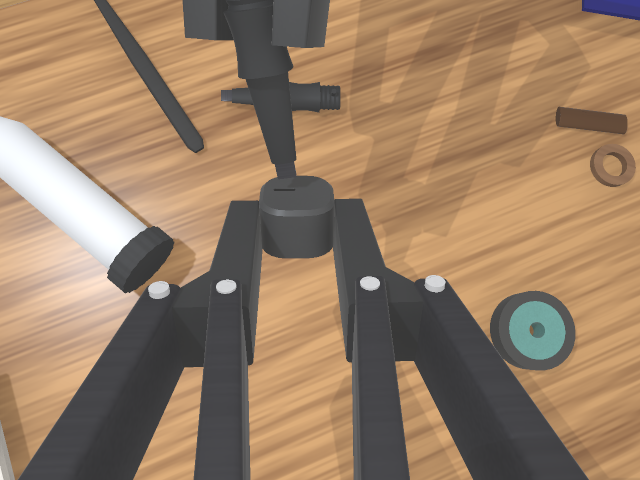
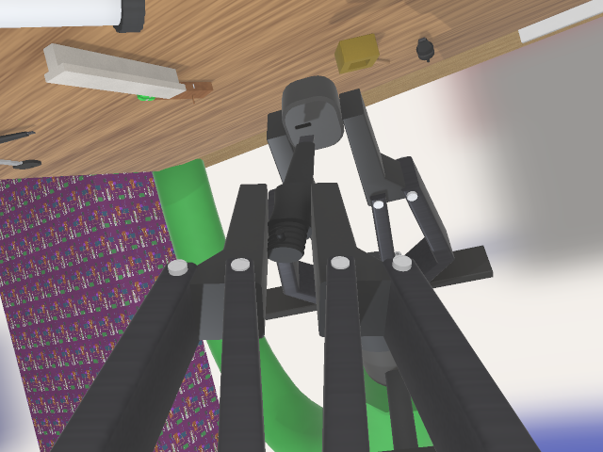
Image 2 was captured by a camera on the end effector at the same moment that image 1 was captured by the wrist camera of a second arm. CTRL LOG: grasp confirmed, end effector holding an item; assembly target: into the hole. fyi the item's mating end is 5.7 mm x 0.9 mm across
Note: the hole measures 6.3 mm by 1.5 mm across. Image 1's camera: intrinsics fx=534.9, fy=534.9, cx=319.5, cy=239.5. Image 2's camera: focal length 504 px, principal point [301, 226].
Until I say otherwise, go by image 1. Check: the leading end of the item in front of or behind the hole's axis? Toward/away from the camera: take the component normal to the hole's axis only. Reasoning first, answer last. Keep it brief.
Image 1: tip at [287, 177], hole at [284, 189]
Image 2: tip at [307, 136], hole at [303, 126]
Let g be the gap along the axis, d the offset away from image 1's camera, and s the offset to the right in image 1
s ≈ 1.0 mm
In image 1 it looks 3.5 mm out along the axis: 0.88 g + 0.47 d = 3.5
In image 2 it looks 4.0 mm out along the axis: 0.57 g - 0.79 d - 0.24 s = 4.0
Solving: g = 4.9 mm, d = -1.8 mm
So: in front
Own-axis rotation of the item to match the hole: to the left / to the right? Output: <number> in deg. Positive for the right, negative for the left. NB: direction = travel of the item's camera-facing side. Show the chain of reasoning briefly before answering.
Across its tip, its midline runs from [277, 178] to [296, 176]
Matched to the hole, that would run from [277, 179] to [296, 176]
So it's rolled about 2° to the left
So: 2
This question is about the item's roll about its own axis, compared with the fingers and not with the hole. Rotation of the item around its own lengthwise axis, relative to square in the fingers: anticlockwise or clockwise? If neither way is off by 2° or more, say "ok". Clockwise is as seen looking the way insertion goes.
anticlockwise
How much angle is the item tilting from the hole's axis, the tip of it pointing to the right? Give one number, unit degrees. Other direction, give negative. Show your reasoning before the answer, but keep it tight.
Tip at [287, 177]
30 mm back along its center line: [267, 77]
If it were straight, that would be at [284, 76]
The difference has a component of 17.3 px to the left
At about 3.78 px/mm, that's 17.3 / 3.78 = 4.6 mm
Its tail end leans asin(4.6 / 30) = 9° that way, so its tip points to the right
So: 9
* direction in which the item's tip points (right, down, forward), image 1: [0.15, 0.82, 0.55]
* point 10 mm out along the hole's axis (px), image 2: [303, 141]
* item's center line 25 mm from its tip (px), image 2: [298, 181]
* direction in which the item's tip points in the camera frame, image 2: [0.13, -0.74, 0.66]
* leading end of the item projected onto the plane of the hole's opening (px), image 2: [306, 128]
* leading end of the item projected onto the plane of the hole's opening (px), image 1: [287, 192]
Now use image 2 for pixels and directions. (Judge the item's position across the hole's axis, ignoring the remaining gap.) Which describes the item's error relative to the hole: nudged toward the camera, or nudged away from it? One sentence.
It's nudged away from the camera.
